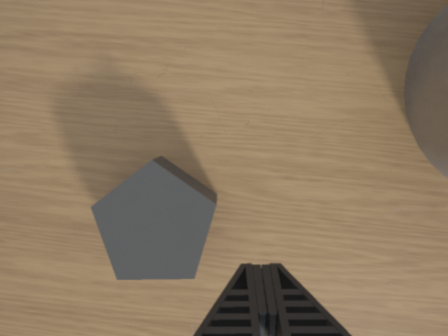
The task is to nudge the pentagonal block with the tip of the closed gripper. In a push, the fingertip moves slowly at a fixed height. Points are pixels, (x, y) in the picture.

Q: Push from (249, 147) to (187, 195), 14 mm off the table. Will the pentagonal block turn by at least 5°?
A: No.
